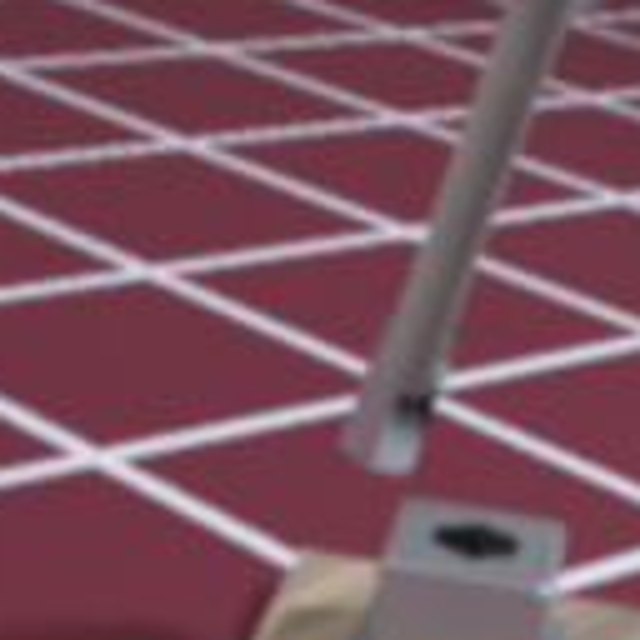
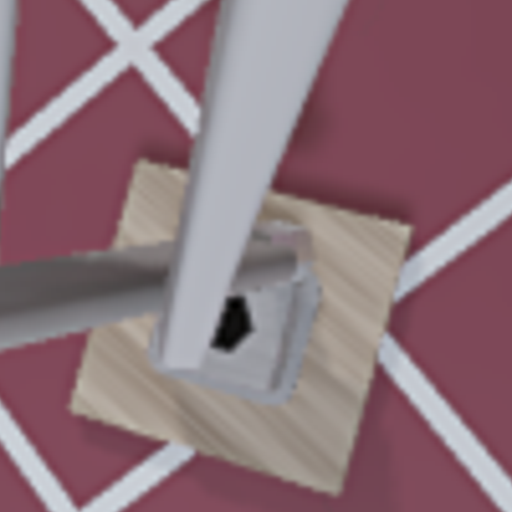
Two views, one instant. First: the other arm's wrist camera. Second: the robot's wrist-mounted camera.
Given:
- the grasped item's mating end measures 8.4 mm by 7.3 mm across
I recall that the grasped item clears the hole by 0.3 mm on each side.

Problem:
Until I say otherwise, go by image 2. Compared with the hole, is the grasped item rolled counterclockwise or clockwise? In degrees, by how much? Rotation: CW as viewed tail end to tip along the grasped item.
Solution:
0.3 degrees clockwise
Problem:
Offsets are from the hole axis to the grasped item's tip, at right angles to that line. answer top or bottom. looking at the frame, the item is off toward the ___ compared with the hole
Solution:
top
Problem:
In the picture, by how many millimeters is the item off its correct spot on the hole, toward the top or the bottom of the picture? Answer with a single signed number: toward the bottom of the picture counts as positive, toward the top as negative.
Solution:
-8.9 mm
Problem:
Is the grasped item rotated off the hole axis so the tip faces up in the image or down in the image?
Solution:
up
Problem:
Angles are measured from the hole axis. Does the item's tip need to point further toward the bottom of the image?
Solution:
Yes
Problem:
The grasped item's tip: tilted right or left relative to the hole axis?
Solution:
right
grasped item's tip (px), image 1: (378, 448)
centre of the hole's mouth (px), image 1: (476, 540)
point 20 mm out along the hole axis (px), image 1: (507, 340)
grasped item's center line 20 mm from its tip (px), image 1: (440, 279)
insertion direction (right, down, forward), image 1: [-0.12, 0.87, 0.48]
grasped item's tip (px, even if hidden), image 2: (289, 251)
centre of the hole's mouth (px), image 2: (220, 319)
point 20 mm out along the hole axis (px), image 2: (195, 315)
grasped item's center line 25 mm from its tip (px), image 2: (207, 266)
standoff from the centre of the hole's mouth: 4.9 mm
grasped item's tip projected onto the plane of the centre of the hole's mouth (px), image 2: (293, 253)
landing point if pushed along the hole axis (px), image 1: (372, 495)
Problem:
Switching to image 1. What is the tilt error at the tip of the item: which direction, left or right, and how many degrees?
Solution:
Left, 10.7°
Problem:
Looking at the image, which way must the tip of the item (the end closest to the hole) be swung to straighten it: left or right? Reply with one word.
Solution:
right
